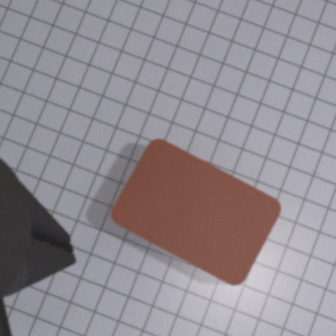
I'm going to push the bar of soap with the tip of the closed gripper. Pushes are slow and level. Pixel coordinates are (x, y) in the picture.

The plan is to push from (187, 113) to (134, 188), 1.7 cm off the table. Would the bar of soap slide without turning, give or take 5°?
No.
